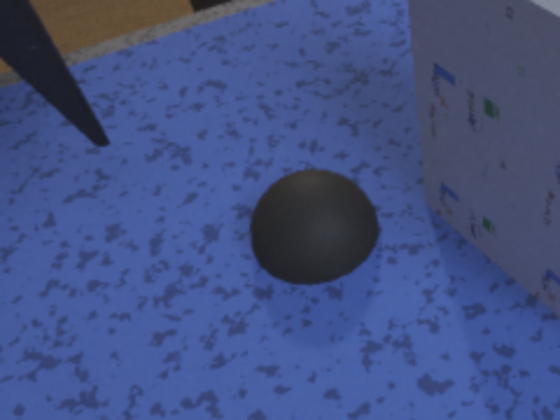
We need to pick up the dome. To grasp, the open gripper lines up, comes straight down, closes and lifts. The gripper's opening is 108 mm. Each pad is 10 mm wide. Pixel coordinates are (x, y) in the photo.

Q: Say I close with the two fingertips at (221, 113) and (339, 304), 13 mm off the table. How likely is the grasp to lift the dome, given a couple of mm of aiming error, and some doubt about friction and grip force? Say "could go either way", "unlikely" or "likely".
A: could go either way
